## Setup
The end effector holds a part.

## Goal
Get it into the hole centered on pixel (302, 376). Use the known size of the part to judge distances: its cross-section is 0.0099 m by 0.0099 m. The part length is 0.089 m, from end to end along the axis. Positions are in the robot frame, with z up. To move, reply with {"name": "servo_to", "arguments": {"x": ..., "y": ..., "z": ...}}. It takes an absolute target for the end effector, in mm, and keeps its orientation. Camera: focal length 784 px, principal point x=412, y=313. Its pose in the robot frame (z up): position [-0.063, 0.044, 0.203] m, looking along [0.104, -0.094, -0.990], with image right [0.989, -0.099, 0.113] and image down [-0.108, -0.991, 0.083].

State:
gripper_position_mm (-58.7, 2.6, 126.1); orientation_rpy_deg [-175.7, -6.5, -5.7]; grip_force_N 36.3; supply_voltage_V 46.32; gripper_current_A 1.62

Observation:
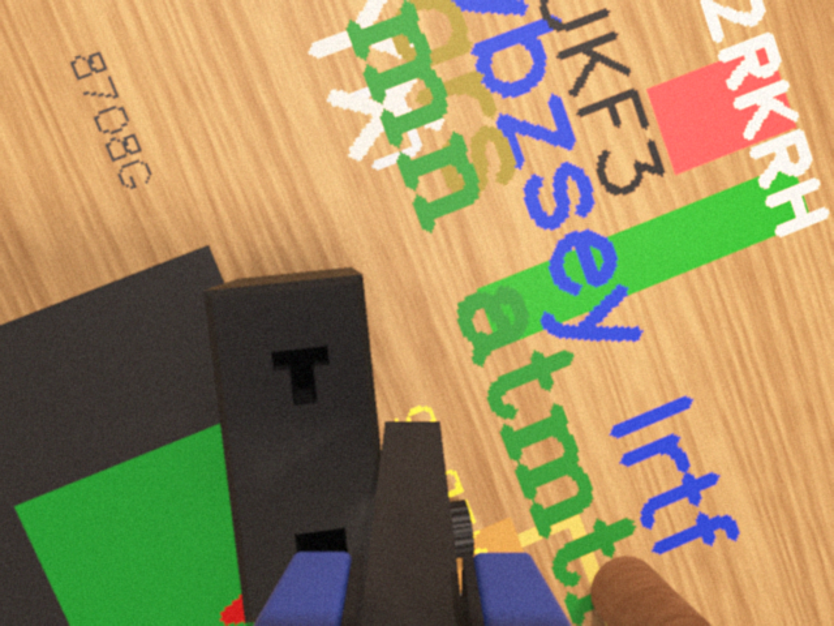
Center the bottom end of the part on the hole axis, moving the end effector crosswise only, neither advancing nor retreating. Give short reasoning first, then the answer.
Now at (-58.7, 2.6, 126.1)
Move by (-18.4, 13.9, 0.0)
x: -58.7 - 18.4 = -77.1
y: 2.6 + 13.9 = 16.5
z: 126.1 + 0.0 = 126.1
So: {"name": "servo_to", "arguments": {"x": -77.1, "y": 16.5, "z": 126.1}}
